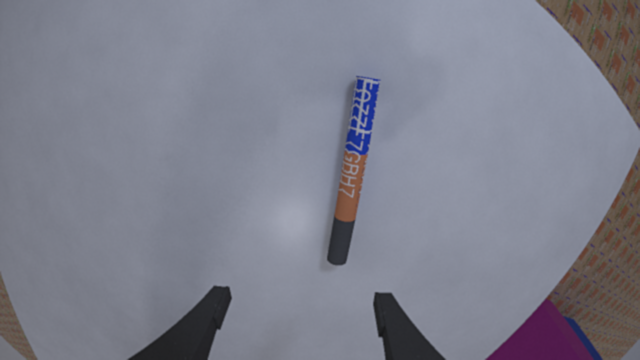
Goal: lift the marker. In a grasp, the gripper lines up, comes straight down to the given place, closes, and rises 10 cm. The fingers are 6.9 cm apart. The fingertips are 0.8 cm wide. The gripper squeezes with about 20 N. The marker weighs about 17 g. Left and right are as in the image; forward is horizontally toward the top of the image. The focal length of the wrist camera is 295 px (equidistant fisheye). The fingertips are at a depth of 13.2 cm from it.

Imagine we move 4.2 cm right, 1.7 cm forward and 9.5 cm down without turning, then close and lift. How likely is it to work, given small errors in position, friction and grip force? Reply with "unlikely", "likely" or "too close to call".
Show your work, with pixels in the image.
Open fingertips: [321, 187] and [413, 188]
Their height above the table: 0.2 cm
Way in: clear.
The fingers overlap it by 1.4 cm from their tips.
Width at the pads: 1.5 cm
Once gripped, the pads press on it head-on.
Weight: about 17 g
Center of mass: [351, 179], 0.9 cm horizontally from the middle of where it's gripped
The pads can hold that.
Answer: likely
